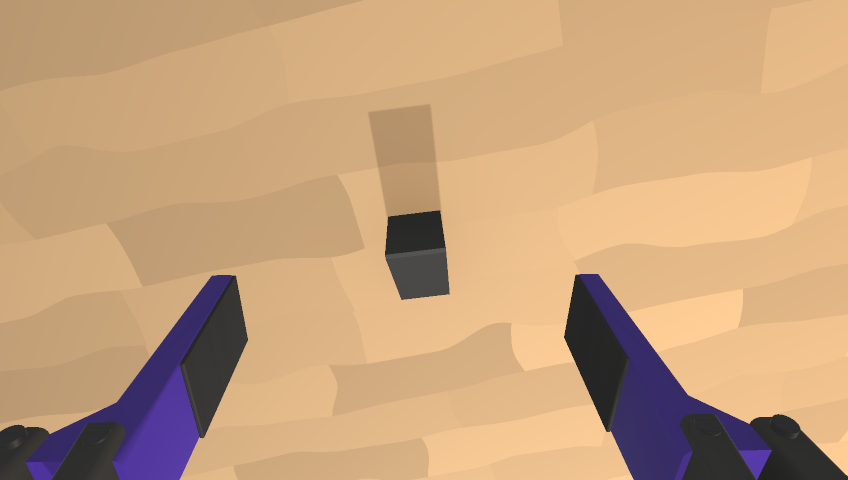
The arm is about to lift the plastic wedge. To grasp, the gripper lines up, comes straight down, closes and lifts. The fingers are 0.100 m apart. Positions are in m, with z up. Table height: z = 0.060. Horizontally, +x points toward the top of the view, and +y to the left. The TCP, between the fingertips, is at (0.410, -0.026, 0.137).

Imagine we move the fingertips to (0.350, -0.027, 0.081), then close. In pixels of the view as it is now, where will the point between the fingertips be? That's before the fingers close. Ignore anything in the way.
(412, 343)

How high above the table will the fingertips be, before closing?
0.021 m

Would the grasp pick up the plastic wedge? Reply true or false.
false

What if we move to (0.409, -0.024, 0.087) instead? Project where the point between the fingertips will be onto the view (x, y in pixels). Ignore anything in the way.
(403, 236)

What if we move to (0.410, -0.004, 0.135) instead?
(335, 305)
